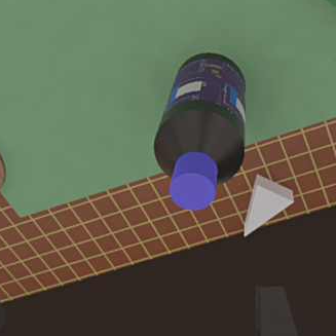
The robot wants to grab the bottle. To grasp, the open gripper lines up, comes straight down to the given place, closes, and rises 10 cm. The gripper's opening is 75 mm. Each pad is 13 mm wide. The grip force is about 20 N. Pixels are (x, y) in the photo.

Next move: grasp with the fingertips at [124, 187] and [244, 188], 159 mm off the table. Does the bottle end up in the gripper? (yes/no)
yes
